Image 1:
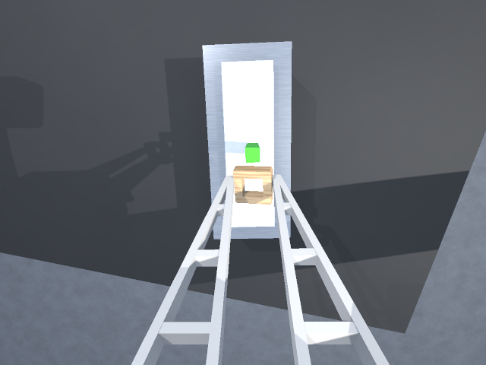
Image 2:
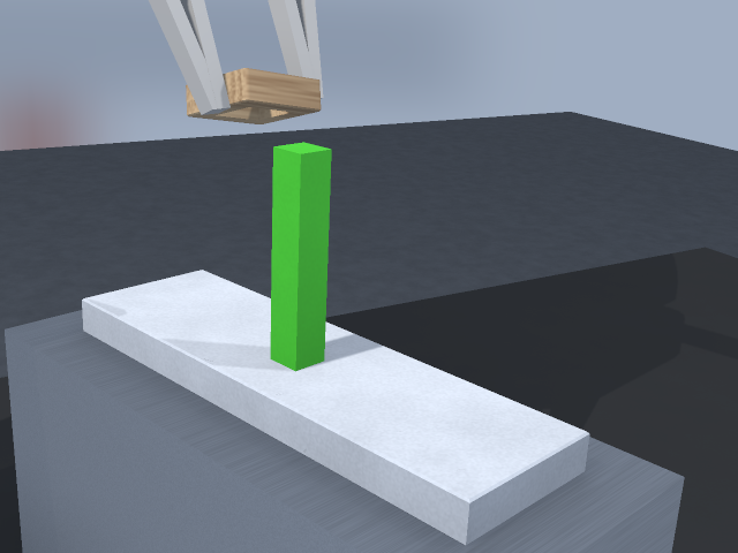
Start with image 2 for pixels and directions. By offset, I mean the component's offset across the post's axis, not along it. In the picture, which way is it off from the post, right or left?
left
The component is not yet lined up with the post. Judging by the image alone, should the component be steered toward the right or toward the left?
Toward the right
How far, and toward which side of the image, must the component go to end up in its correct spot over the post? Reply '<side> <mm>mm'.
right 10mm
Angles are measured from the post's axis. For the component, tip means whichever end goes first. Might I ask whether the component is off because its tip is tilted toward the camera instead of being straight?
Yes
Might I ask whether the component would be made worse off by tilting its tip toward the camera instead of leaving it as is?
Yes
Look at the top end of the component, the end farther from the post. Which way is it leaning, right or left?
Left
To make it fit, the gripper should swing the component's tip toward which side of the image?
Left
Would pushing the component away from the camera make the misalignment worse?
Yes
